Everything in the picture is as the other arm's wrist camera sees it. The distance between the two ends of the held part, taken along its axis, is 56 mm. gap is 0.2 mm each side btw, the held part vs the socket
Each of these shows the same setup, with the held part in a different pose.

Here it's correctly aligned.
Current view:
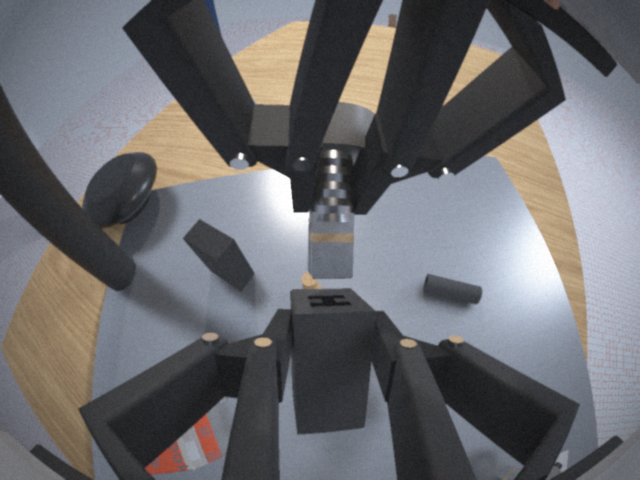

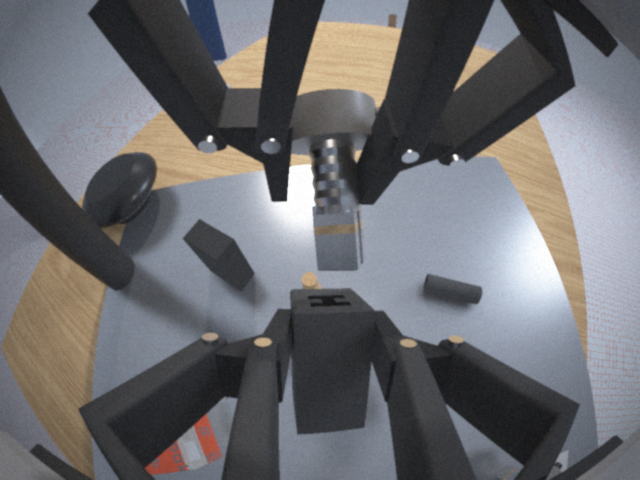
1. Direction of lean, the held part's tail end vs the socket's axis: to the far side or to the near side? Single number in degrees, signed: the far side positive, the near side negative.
-4
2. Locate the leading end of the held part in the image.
(342, 266)
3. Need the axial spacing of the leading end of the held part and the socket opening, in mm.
13.0 mm

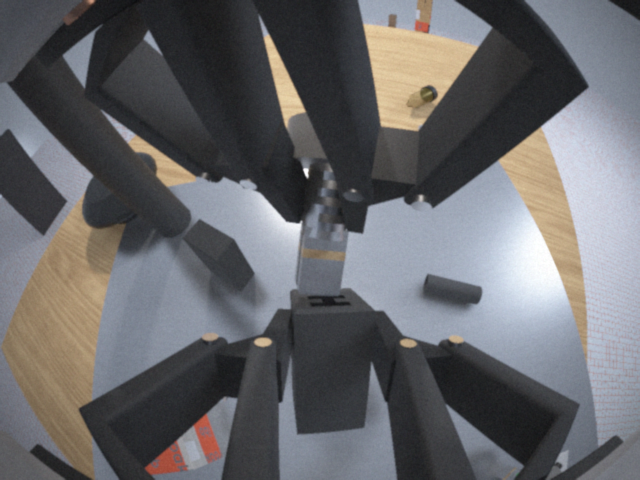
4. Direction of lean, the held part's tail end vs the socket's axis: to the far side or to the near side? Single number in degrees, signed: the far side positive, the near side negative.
-4
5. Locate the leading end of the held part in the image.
(315, 288)
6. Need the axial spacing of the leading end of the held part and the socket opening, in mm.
4.8 mm

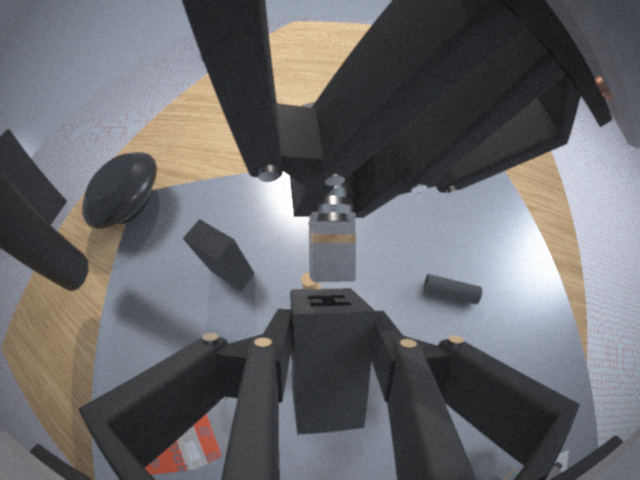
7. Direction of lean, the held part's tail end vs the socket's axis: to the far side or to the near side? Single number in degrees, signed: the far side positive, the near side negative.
6
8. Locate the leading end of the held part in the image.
(331, 279)
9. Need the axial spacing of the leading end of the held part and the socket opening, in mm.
8.8 mm

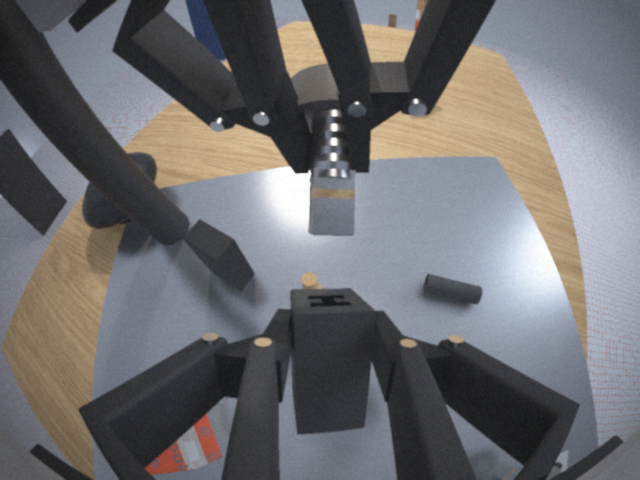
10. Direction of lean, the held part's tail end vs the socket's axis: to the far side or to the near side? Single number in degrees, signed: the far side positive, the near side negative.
0
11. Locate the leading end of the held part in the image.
(329, 234)
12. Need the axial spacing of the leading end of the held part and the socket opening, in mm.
23.9 mm
